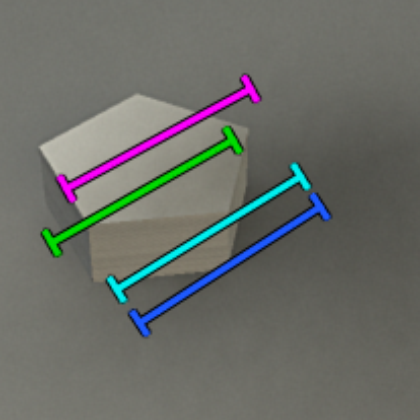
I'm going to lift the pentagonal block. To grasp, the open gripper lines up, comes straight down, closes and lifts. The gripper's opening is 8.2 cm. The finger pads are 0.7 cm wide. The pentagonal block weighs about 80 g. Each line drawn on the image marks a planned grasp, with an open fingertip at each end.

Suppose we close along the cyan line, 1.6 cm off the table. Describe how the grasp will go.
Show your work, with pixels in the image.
Open fingertips: (116, 289) and (300, 176)
Way in: clear.
The fingers overlap it by 1.0 cm from their tips.
They meet a corner or a slope.
That's too steep for friction to hold.
Answer: It slips out as the fingers close.
